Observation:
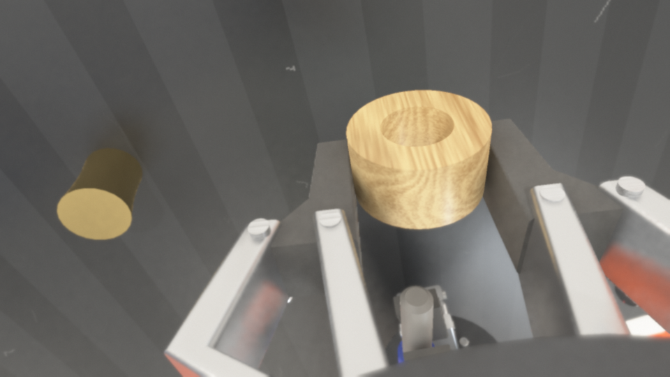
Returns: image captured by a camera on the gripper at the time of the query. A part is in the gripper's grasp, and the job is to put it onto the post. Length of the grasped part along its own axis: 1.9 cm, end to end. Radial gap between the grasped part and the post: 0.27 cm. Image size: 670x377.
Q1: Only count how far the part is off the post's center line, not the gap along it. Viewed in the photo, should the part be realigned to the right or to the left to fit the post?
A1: Left
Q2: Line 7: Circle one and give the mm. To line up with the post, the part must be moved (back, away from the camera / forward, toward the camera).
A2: Back, away from the camera, 2.4 mm
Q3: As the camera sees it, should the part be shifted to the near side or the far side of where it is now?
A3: the far side
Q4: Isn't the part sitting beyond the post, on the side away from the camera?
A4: No
